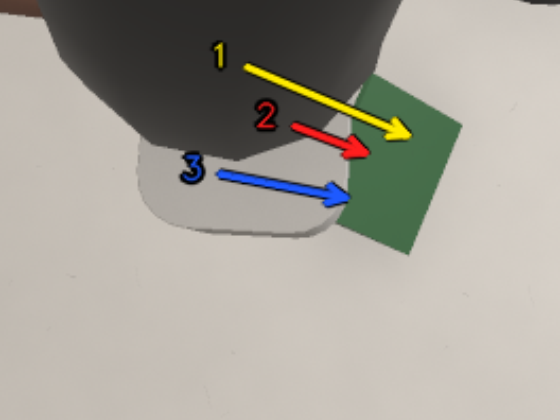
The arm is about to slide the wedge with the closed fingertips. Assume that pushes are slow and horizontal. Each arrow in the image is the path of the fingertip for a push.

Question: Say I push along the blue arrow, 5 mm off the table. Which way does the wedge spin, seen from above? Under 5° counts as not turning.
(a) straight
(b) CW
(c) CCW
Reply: c
